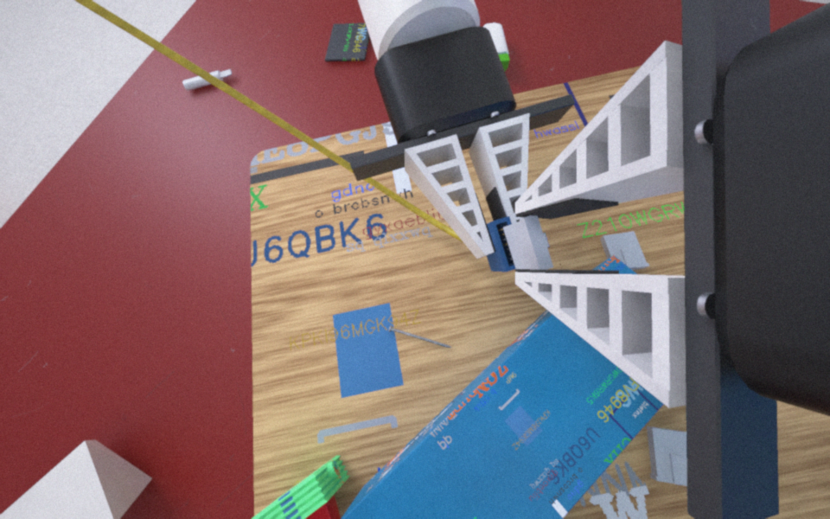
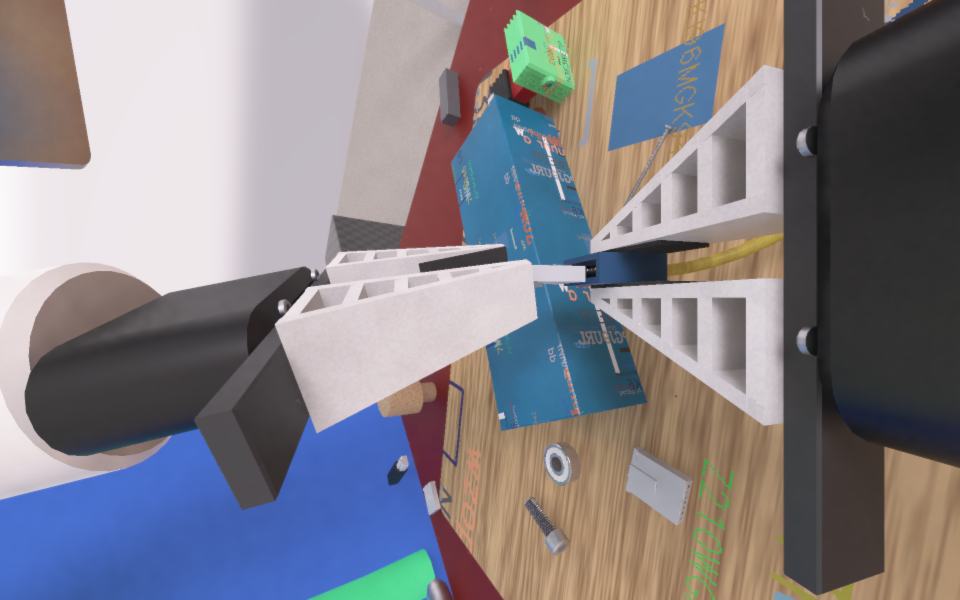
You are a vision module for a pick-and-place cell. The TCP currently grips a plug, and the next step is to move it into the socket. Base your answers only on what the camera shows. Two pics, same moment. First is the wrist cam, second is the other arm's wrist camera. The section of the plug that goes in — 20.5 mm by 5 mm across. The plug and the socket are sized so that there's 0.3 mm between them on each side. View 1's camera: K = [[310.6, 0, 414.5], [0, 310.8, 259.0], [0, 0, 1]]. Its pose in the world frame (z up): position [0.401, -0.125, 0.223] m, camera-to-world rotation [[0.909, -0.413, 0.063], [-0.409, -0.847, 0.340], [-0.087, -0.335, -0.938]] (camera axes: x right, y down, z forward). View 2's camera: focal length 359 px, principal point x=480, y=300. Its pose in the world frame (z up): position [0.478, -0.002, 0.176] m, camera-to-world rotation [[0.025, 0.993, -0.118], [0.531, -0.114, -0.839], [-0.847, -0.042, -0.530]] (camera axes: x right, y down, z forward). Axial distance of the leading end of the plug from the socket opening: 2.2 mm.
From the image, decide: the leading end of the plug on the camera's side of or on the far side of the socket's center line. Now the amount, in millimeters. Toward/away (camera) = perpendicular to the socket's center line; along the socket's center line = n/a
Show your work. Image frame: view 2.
View 2: leading end at x=571, y=275, socket at x=579, y=270
View 1: leading end at x=514, y=246, socket at x=507, y=243
Let g be the gap along the axis, d the offset away from view 2's camera, and s the offset downward in view 2
s ≈ 1.9 mm
In view 2 it looks 2.8 mm out along the axis: 0.89 g + 0.46 d = 2.8
In view 1 it looks 1.9 mm across the axis (down is positive): 1.0 d - 0.02 s = 1.9
Solving: g = 2.1 mm, d = 1.9 mm
=> 1.9 mm to the far side
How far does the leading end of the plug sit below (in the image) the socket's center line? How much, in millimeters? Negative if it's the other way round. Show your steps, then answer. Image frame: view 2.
Leading end at x=571, y=275, socket at x=579, y=270
Gap along the axis ≈ 2.2 mm
Pushed straight in, it lands at x=576, y=276
Its miss has a component of 5.4 px down in the image
Scale that way ≈ 2.92 px/mm
Offset = 5.4 / 2.92 = 1.8 mm
=> 1.8
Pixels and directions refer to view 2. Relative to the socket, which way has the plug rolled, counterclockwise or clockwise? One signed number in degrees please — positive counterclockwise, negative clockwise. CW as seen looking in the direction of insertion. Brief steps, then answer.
Across its leading end, its midline runs from x=571, y=283 to x=571, y=268
Matched to the socket, that would run from x=571, y=283 to x=571, y=268
So it's rolled about 0°
=> 0
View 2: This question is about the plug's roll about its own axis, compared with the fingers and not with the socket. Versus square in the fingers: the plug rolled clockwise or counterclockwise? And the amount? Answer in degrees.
18° counterclockwise
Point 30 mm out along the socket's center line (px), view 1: x=535, y=238
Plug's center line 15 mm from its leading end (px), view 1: x=527, y=244
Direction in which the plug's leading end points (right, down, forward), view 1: [-0.06, 0.02, 1.00]
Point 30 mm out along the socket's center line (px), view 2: x=494, y=269
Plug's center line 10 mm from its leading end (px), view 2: x=543, y=275
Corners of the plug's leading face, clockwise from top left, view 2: x=558, y=270, x=585, y=266, x=585, y=281, x=558, y=284
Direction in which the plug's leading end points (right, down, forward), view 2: [0.98, 0.00, 0.21]
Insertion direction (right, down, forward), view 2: [0.98, 0.00, 0.21]
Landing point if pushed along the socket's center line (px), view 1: x=512, y=247
